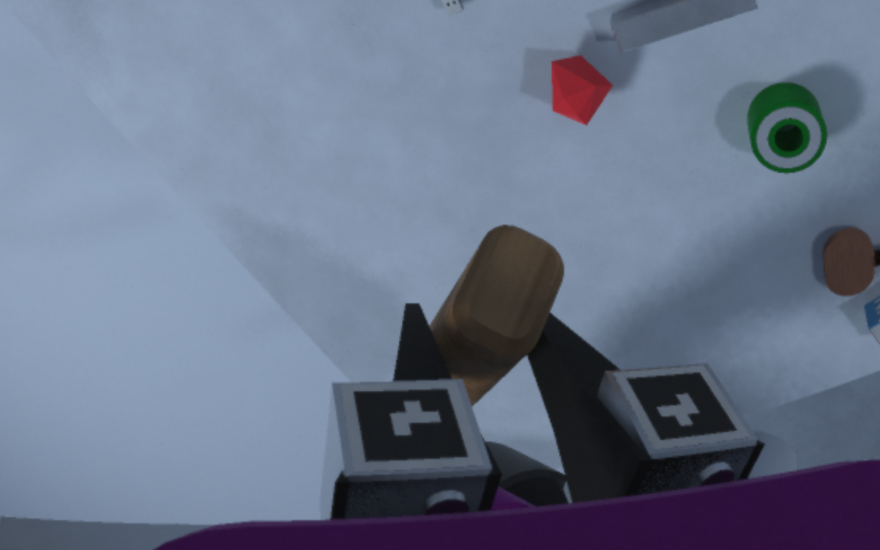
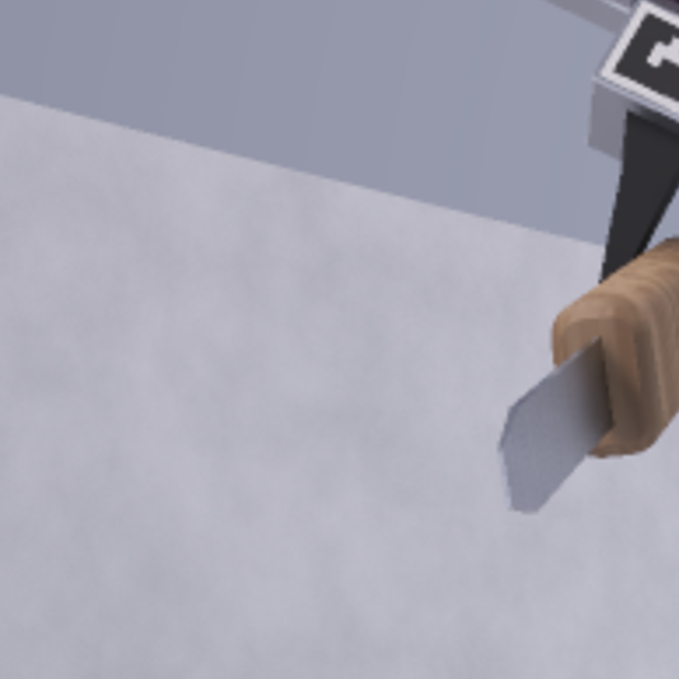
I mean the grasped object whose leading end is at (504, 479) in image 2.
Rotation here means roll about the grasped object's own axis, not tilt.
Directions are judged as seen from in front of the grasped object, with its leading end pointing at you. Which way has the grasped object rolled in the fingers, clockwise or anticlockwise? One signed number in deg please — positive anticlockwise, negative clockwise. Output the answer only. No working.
31
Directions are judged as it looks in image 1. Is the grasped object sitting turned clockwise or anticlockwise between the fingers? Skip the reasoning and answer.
Clockwise
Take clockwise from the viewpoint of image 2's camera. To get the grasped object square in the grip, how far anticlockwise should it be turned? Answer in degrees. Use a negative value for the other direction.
-31
